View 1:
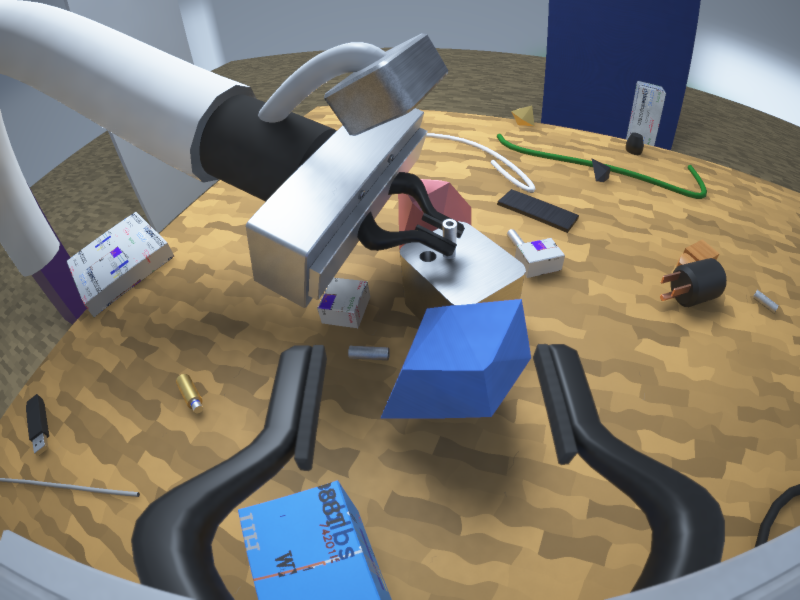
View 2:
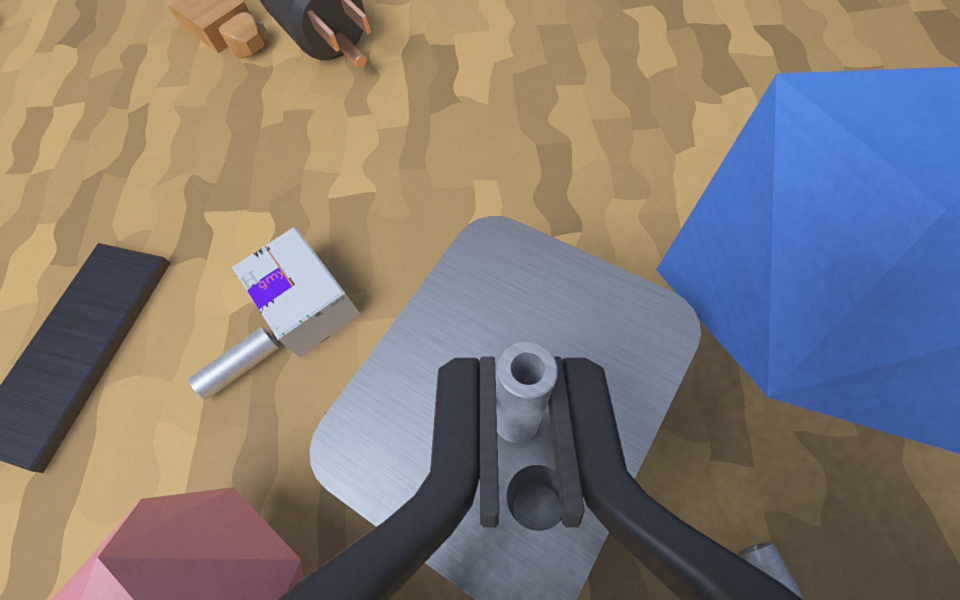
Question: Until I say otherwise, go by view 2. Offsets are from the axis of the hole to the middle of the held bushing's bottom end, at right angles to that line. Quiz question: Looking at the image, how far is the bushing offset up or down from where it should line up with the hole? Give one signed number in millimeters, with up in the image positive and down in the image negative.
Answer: +11.7 mm
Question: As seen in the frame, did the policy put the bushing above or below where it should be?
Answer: Above
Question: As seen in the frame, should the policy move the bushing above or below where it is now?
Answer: Below
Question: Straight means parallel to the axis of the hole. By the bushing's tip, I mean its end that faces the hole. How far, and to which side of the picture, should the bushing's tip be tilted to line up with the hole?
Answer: 6° to the right
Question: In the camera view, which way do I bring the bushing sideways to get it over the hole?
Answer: To the right
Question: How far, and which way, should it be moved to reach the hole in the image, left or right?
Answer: 2.9 mm right
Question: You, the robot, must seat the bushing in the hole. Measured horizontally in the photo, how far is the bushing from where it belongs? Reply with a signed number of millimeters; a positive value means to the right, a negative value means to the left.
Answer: -2.9 mm
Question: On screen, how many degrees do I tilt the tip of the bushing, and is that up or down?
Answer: 3°, up
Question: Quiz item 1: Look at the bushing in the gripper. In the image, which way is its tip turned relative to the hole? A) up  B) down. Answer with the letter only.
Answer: B
